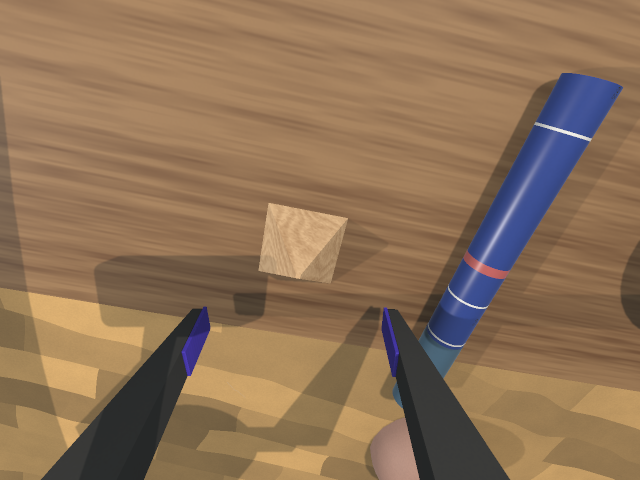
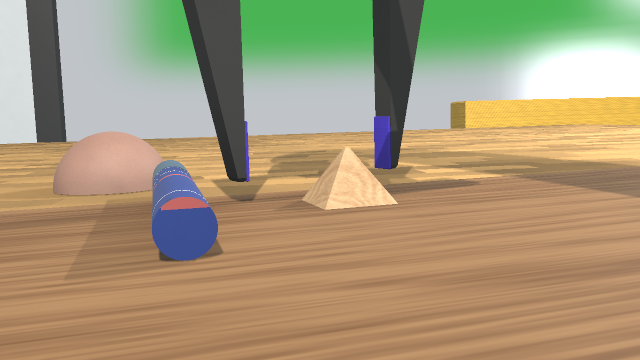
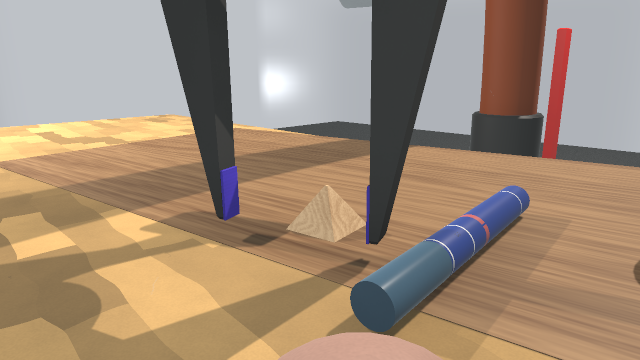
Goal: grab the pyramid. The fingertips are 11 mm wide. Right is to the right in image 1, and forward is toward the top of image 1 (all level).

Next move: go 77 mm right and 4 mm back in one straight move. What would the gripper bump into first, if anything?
The marker
